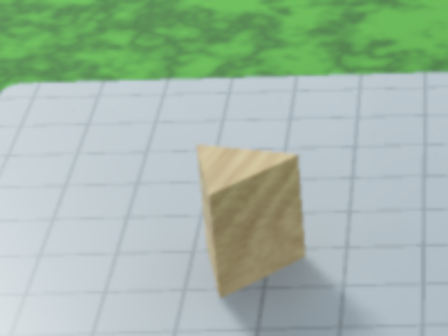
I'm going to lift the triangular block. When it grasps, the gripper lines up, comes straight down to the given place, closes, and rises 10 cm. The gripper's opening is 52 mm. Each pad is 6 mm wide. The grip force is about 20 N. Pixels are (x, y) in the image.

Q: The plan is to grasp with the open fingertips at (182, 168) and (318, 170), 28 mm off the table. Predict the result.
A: The fingers miss it, and close on air.
